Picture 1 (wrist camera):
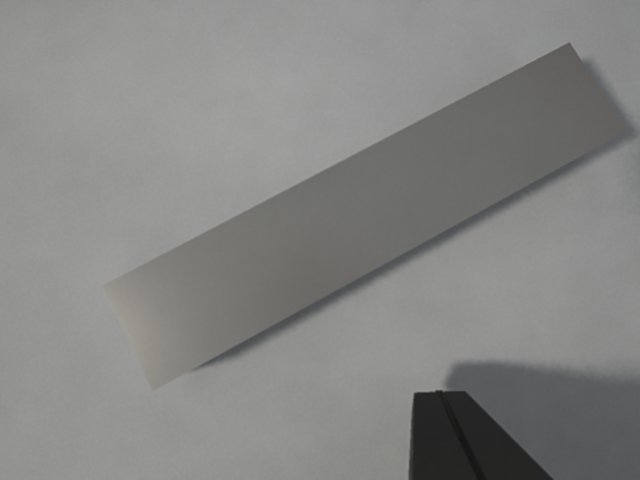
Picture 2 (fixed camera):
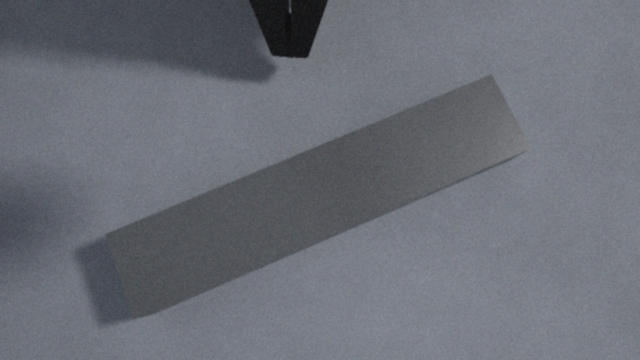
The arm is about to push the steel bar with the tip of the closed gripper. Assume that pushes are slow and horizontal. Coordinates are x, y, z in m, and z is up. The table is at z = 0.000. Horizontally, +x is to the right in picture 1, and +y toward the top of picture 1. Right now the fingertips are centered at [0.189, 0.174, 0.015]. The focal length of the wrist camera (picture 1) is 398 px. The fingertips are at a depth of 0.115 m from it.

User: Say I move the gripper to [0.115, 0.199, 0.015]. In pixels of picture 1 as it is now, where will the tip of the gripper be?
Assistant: [184, 311]

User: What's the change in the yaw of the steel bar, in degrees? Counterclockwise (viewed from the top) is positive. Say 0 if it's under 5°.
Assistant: -12

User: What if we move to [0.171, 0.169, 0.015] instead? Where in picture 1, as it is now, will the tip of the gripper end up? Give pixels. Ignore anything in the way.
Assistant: [377, 416]

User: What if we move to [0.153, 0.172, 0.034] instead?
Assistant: [313, 429]

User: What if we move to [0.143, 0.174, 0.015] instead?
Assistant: [276, 400]

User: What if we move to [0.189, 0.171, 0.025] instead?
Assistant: [450, 419]
